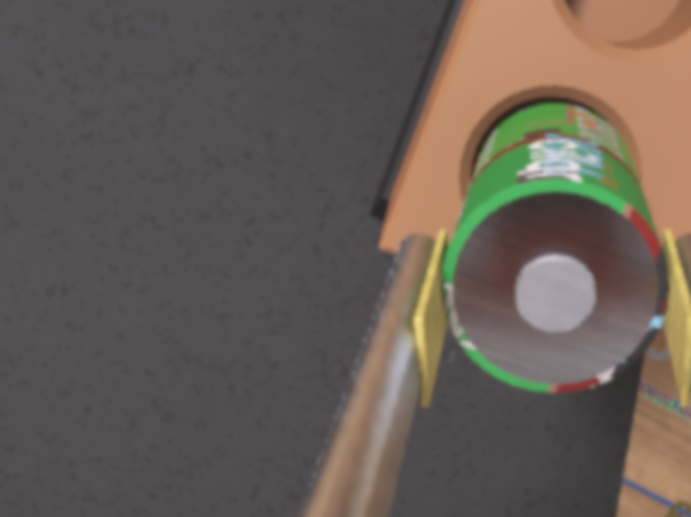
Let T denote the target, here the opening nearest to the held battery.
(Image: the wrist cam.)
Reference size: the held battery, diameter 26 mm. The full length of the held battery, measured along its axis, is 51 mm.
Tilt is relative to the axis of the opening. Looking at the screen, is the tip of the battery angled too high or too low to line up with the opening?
Too high

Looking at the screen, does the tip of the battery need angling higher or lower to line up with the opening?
Lower

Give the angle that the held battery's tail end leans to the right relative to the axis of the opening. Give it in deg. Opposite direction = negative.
-7

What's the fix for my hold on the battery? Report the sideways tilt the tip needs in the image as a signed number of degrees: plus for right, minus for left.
-7°
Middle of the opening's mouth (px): (551, 178)
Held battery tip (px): (555, 183)
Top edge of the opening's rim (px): (551, 97)
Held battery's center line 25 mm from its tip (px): (555, 227)
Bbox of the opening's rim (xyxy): [471, 97, 630, 255]
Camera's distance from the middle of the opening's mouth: 15.8 cm

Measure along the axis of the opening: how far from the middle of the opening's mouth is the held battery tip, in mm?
Unclear from nearly end-on: probably 0 to 13 mm. A look from the side would help.
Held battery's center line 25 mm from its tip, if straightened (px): (576, 219)
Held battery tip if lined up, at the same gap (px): (554, 184)
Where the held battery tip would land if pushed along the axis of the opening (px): (552, 177)
